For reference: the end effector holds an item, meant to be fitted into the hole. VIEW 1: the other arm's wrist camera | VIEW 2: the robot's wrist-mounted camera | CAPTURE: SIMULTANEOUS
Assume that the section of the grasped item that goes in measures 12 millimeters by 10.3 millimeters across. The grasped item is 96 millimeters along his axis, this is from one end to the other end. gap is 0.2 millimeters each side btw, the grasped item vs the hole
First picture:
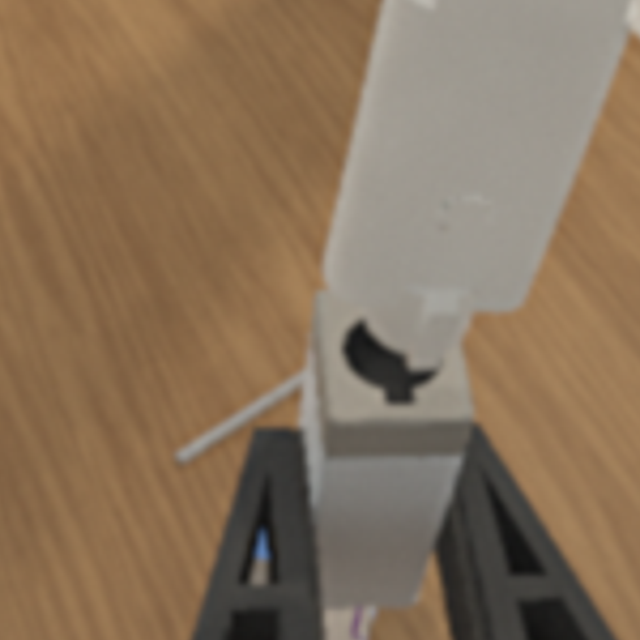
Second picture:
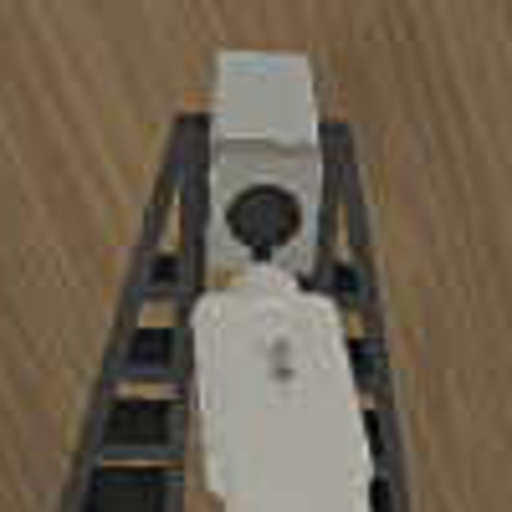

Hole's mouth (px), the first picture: [392, 351]
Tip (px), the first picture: [413, 315]
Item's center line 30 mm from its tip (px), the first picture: [493, 65]
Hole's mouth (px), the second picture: [264, 217]
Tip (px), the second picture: [261, 296]
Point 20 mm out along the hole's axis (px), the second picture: [267, 291]
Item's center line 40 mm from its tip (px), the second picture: [291, 488]
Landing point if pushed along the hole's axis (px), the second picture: [259, 252]
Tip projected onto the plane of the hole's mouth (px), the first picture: [397, 394]
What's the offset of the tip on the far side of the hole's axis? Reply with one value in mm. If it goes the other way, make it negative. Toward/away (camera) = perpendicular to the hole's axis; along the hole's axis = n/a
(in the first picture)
-5.6
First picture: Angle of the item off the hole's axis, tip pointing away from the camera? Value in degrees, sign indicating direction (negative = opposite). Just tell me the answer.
0
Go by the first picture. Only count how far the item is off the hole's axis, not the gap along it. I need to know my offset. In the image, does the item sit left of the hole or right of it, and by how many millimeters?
Right of it, 1.3 mm
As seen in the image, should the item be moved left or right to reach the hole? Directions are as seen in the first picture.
Left
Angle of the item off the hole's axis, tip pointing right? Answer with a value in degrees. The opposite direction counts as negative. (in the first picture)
-5
